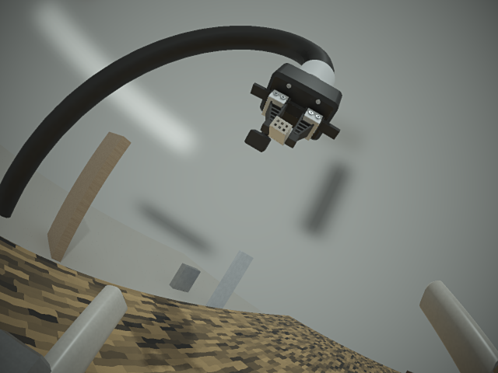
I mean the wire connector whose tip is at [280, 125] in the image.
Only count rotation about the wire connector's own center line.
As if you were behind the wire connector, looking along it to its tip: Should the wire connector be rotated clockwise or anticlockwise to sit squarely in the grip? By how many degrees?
5° clockwise

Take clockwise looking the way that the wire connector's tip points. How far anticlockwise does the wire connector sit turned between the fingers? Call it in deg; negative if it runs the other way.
5

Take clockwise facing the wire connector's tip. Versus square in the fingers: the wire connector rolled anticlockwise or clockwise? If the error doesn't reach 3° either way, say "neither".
clockwise

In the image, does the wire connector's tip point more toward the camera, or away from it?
toward
